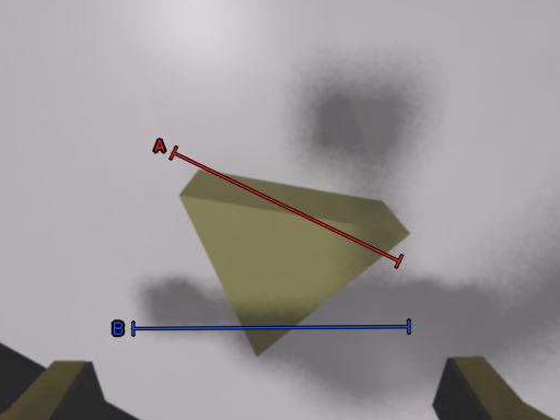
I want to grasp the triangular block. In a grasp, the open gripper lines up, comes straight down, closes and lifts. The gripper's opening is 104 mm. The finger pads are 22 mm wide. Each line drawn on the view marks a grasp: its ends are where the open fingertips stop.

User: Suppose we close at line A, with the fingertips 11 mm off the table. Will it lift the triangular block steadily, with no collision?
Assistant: Yes
